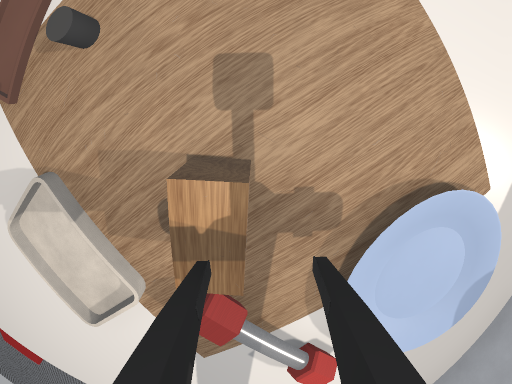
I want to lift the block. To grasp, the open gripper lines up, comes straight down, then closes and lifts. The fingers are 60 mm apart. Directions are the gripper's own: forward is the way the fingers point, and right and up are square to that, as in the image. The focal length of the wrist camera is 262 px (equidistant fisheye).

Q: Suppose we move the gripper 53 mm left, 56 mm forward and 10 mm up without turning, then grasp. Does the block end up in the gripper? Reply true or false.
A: false

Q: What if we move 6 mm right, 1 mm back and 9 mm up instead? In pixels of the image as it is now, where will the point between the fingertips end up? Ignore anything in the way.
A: [272, 253]

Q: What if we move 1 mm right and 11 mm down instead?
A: [264, 281]
